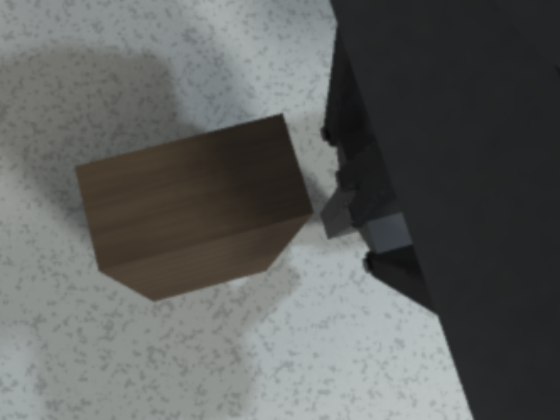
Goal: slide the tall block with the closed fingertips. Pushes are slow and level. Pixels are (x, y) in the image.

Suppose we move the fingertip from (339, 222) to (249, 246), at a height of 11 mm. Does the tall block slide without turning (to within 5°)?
Yes.
